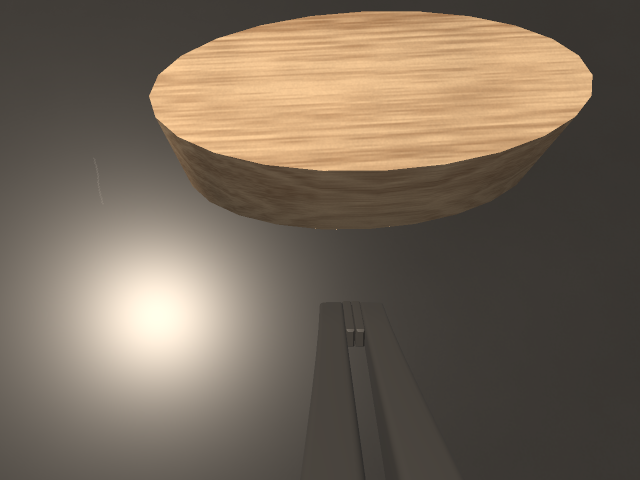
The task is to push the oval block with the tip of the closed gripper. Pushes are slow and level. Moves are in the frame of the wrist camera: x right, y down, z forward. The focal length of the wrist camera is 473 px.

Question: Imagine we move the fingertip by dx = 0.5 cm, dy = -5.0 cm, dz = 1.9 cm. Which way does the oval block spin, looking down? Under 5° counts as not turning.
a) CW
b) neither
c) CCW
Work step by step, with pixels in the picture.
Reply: The push goes from [350, 308] to [362, 147].
In the picture, it goes mostly up.
The center of mass is at [366, 127]. Projected to the push's height, it's at [368, 115].
The push's line passes through the center of mass.
Pushing up, through the center of mass, slides it with almost no turn.
Answer: b
